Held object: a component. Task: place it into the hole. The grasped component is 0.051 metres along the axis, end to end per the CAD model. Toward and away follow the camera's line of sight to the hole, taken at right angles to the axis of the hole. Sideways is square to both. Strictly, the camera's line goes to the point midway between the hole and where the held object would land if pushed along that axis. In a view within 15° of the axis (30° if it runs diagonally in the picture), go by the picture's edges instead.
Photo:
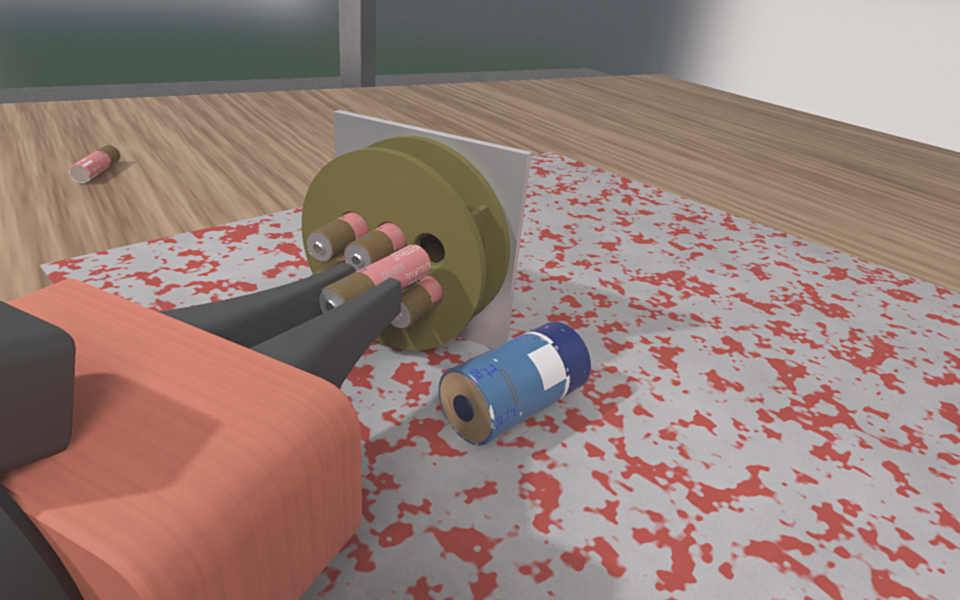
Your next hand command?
Swing the component's rear end 5° down in the image and 5° toward the camera, pivoting on its tip. Shift the component 0.6 mm up in the image and 0.6 mm toward the camera. Then guide it straight in.
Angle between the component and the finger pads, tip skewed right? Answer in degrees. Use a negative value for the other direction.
7
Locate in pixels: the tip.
(417, 260)
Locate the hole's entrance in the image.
(428, 250)
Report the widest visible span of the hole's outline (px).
34 px
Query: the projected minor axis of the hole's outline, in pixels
27 px
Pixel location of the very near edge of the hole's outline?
(440, 243)
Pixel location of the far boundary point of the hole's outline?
(417, 258)
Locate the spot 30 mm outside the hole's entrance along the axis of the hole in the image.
(390, 277)
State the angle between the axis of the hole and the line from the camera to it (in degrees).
38°
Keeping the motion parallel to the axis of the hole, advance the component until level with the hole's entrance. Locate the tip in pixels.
(428, 252)
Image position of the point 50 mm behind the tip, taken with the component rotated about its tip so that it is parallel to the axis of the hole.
(344, 310)
